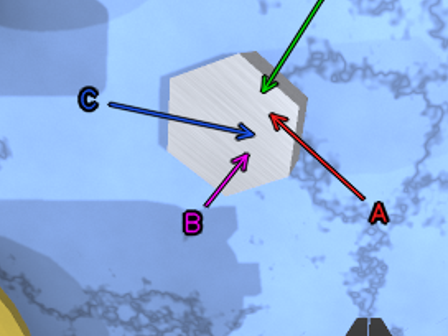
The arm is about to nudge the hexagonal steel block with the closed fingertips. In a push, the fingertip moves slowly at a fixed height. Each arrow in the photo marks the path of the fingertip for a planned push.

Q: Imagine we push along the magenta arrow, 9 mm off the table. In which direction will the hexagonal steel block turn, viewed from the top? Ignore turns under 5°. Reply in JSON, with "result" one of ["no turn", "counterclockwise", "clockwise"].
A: {"result": "counterclockwise"}
